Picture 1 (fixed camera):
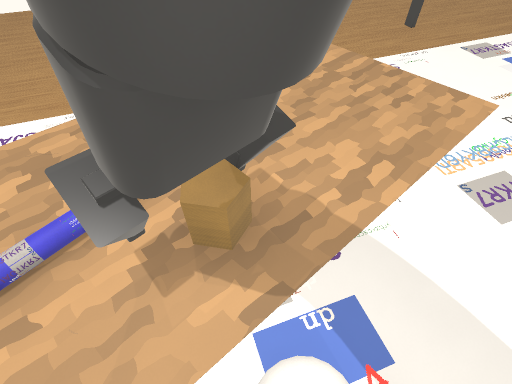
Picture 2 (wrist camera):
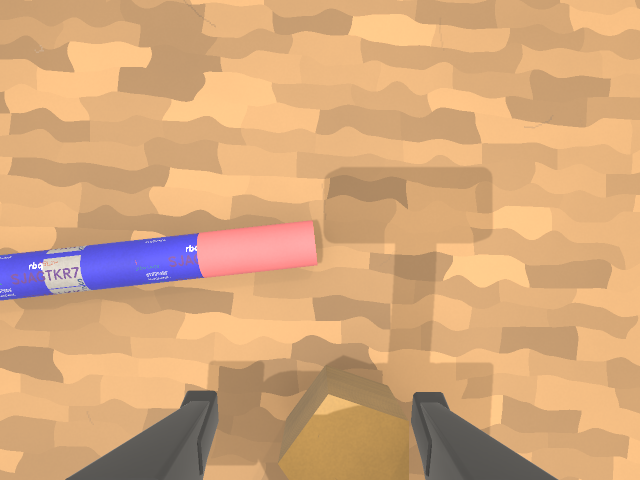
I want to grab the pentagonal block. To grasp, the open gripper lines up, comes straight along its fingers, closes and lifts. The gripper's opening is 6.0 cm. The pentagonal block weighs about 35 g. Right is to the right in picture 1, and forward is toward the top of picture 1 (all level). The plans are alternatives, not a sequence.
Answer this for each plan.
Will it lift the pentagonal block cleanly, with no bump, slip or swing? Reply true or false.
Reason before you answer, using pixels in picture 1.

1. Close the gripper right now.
Open fingertips: [140, 223] and [227, 168]
Their height above the table: 2.7 cm
Way in: clear.
The fingers overlap it by 1.4 cm from their tips.
Width at the pads: 3.5 cm
Once gripped, the pads press on it about 20° from head-on.
Weight: about 35 g
Center of mass: [216, 205]
The pads can hold that.
Answer: true

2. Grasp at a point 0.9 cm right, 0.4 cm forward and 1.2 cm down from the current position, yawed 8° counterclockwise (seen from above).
Open fingertips: [168, 234] and [239, 175]
Their height above the table: 1.5 cm
Way in: clear.
The fingers overlap it by 2.7 cm from their tips.
Width at the pads: 3.8 cm
Once gripped, the pads press on it head-on.
Weight: about 35 g
Center of mass: [216, 205]
The pads can hold that.
Answer: true

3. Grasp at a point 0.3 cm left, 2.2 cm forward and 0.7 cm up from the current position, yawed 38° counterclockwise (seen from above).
Open fingertips: [170, 196] and [200, 130]
Their height above the table: 3.4 cm
Way in: a finger hits the pentagonal block at [180, 196].
Answer: false

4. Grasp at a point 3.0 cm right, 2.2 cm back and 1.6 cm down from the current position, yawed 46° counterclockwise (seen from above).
Open fingertips: [237, 292] and [241, 200]
Their height above the table: 1.2 cm
Way in: a finger hits the pentagonal block at [238, 186].
Answer: false

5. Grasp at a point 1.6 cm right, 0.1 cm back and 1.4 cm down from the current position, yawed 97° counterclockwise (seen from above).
Open fingertips: [184, 188] and [255, 237]
Their height above the table: 1.3 cm
Way in: clear.
The fingers overlap it by 2.9 cm from their tips.
Width at the pads: 3.7 cm
Once gripped, the pads press on it about 10° from head-on.
Weight: about 35 g
Center of mass: [216, 205]
The pads can hold that.
Answer: true

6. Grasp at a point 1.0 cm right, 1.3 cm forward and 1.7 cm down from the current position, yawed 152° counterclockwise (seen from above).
Open fingertips: [163, 206] and [256, 187]
Their height above the table: 1.1 cm
Way in: clear.
The fingers overlap it by 2.0 cm from their tips.
Width at the pads: 2.7 cm
Once gripped, the pads press on it about 20° from head-on.
Weight: about 35 g
Center of mass: [216, 205]
The pads can hold that.
Answer: true

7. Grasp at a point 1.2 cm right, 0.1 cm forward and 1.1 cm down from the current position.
Open fingertips: [167, 233] and [247, 179]
Their height above the table: 1.6 cm
Way in: clear.
The fingers overlap it by 2.6 cm from their tips.
Width at the pads: 3.6 cm
Once gripped, the pads press on it head-on.
Weight: about 35 g
Center of mass: [216, 205]
The pads can hold that.
Answer: true

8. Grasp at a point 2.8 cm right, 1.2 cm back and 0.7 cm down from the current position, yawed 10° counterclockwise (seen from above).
Open fingertips: [198, 256] and [266, 186]
Their height above the table: 2.0 cm
Way in: clear.
The fingers overlap it by 1.8 cm from their tips.
Width at the pads: 2.7 cm
Once gripped, the pads press on it about 20° from head-on.
Weight: about 35 g
Center of mass: [216, 205]
The pads can hold that.
Answer: true
